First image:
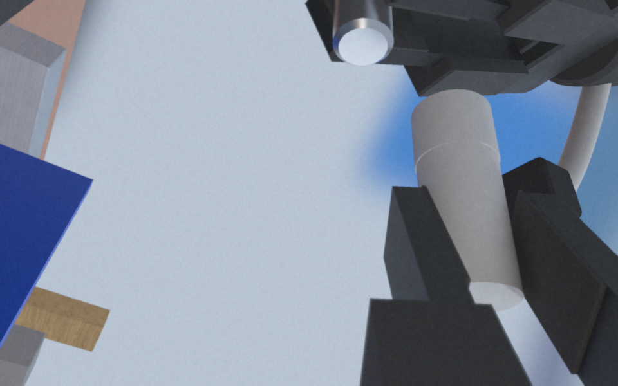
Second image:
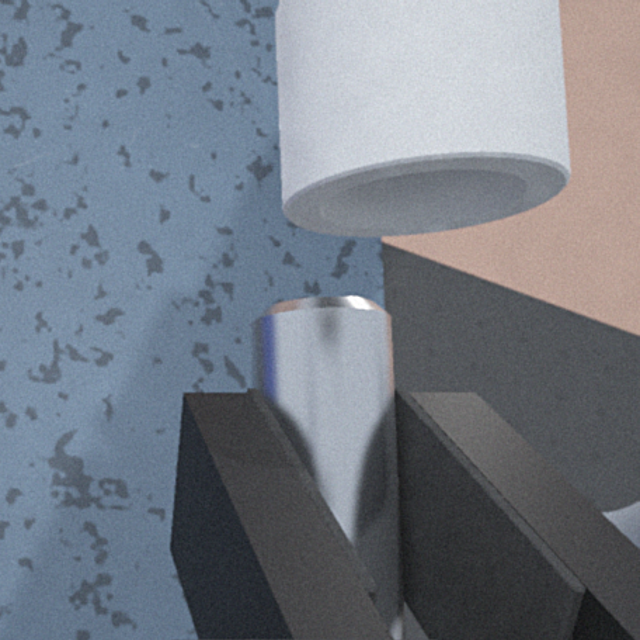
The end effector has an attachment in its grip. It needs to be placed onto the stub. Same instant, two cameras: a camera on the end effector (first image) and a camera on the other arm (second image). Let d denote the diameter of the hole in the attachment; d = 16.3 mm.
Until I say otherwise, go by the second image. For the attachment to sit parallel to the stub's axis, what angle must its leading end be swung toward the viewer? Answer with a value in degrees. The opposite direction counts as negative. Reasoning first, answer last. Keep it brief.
Leading end at (420, 201)
10 mm back along its center line: (414, 87)
If it were straight, that would be at (414, 87)
The difference has a component of 0.6 px toward the viewer
At about 4.62 px/mm, that's 0.6 / 4.62 = 0.1 mm
Its tail end leans asin(0.1 / 10) = 1° that way, so its leading end points away from the viewer
Answer: 1
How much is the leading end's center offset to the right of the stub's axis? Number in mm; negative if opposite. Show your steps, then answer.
Leading end at (420, 201), stub at (318, 308)
Gap along the axis ≈ 1.2 mm
Pushed straight on, it lands at (421, 214)
Its miss has a component of 104.1 px to the right
Scale that way ≈ 10.63 px/mm
Offset = 104.1 / 10.63 = 9.8 mm
Answer: 9.8
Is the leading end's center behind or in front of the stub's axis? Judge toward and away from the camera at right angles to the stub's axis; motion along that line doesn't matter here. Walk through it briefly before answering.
The second image: leading end at (420, 201), stub at (318, 308)
The first image: leading end at (450, 115), stub at (363, 47)
Let g be the gap along the axis, d the offset away from the second image's camera, and s the offset to the right in the second image
s ≈ 9.8 mm
In the second image it looks 8.4 mm out along the axis: 0.98 g - 0.21 d + 0.01 s = 8.4
In the first image it looks 20.0 mm out along the axis: 0.67 g - 0.66 d - 0.35 s = 20.0
Solving: g = 1.1 mm, d = -34.4 mm
Answer: In front
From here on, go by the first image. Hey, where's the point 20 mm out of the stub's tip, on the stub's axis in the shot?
(363, 107)
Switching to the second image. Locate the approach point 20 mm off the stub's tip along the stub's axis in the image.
(312, 142)
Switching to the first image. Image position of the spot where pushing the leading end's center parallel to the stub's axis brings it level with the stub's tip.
(449, 112)
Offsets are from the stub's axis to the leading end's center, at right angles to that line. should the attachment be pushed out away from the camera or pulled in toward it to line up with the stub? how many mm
pulled in toward the camera, 28.5 mm
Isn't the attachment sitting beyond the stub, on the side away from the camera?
Yes
